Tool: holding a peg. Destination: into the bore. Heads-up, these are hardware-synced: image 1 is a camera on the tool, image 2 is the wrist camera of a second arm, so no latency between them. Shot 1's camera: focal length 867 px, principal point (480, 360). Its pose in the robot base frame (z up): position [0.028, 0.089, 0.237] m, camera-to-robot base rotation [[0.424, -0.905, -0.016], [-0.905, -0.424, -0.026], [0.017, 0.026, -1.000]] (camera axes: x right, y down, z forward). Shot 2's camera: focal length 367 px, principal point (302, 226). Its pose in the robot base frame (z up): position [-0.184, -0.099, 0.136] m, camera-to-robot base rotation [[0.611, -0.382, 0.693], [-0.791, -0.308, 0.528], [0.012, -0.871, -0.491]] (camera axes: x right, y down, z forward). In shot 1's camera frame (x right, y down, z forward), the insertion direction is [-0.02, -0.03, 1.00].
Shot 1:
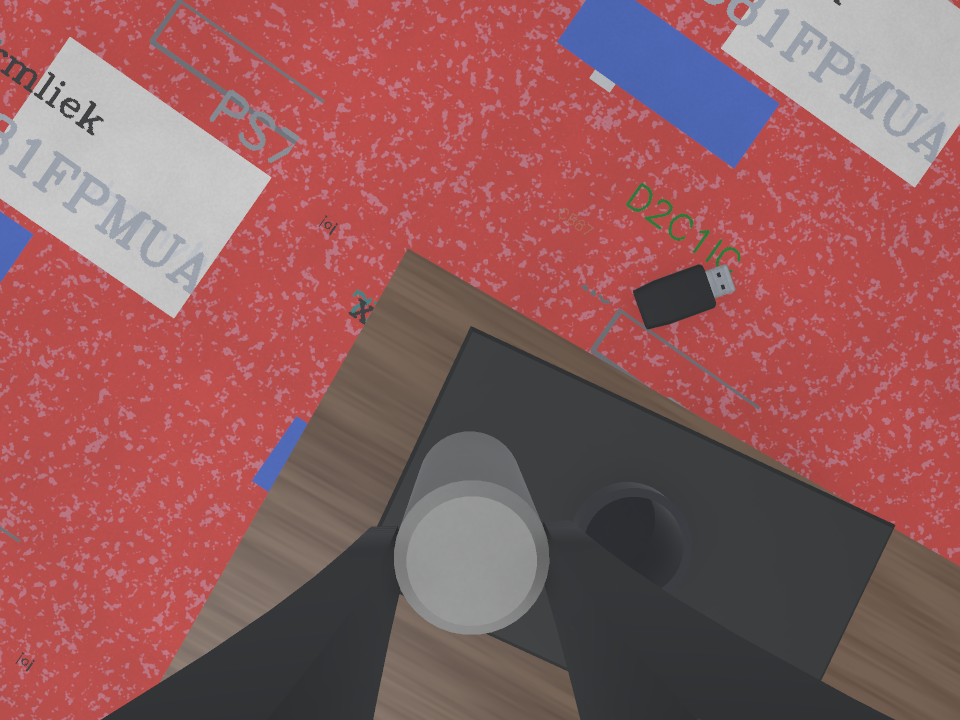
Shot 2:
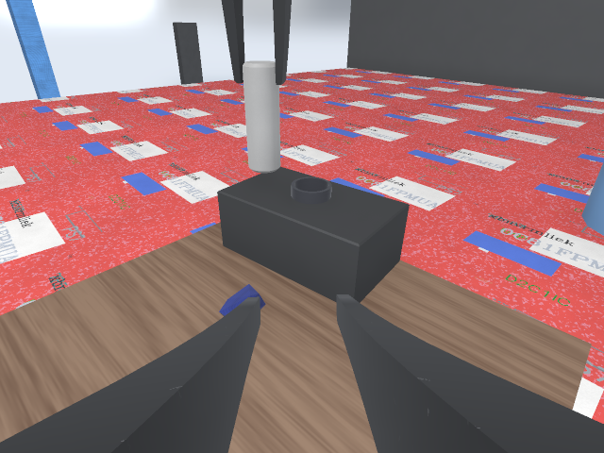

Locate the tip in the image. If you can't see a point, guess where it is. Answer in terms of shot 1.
(469, 480)
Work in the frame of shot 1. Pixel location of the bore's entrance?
(633, 546)
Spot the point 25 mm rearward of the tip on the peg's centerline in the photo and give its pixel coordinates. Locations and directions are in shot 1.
(470, 501)
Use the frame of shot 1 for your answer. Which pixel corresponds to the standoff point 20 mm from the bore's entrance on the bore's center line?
(652, 570)
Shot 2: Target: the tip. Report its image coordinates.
(264, 168)
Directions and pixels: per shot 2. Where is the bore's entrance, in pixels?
(311, 184)
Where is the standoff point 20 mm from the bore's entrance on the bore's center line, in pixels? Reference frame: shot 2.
(312, 155)
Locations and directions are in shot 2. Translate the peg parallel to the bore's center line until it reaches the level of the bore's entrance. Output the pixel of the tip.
(264, 171)
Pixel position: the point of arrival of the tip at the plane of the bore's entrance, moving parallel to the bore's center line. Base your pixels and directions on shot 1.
(469, 479)
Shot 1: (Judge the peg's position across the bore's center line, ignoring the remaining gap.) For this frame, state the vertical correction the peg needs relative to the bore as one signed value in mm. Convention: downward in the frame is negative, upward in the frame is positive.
-15.7 mm
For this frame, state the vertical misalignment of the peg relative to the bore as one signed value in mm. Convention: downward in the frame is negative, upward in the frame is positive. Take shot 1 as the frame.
+15.7 mm
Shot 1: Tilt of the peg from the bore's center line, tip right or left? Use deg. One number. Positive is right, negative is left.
0.0
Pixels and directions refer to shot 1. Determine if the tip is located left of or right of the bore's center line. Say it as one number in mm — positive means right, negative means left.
-37.6
